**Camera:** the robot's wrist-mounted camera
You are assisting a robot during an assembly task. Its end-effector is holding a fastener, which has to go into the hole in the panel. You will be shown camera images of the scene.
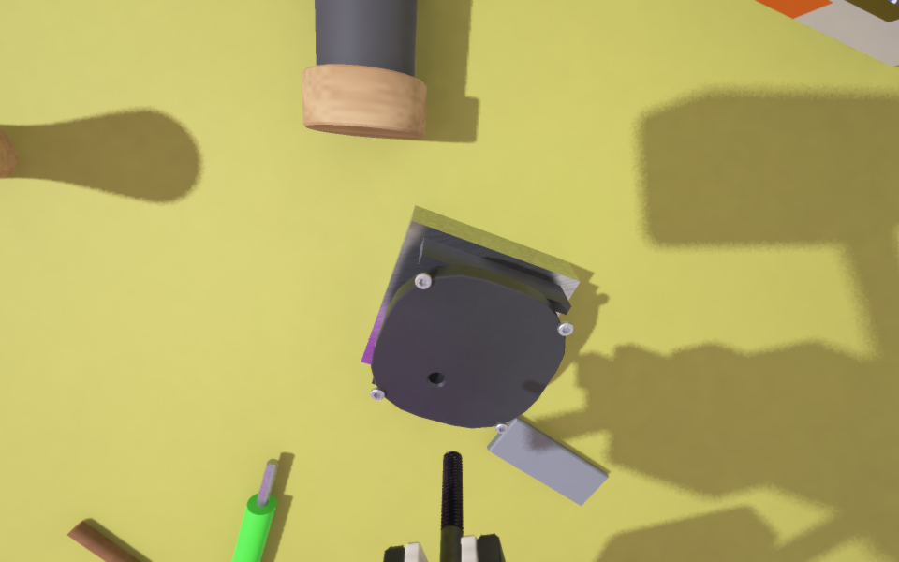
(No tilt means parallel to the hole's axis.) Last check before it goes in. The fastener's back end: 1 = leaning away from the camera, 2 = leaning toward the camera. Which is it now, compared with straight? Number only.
2

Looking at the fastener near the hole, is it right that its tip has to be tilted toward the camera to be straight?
Yes

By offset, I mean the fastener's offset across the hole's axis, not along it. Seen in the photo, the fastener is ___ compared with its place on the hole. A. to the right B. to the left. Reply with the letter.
A

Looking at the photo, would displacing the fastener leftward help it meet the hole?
Yes

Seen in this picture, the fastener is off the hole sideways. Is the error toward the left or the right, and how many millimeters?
Toward the right, 4.0 mm

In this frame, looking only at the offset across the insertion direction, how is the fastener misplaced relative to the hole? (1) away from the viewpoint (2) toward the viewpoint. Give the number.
2
